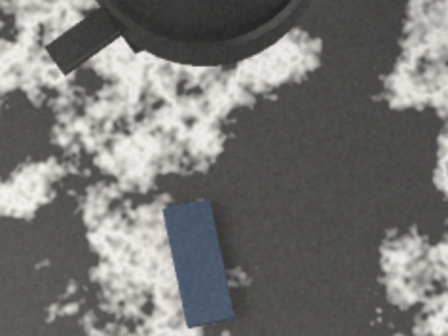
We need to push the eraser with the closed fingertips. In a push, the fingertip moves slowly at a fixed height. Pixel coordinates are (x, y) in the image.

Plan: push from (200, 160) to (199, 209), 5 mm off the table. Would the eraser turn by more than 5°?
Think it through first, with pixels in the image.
In the image, it goes mostly down.
The center of mass is at (198, 264).
The push's line passes through the center of mass.
Pushing down, through the center of mass, slides it with almost no turn.
Answer: No
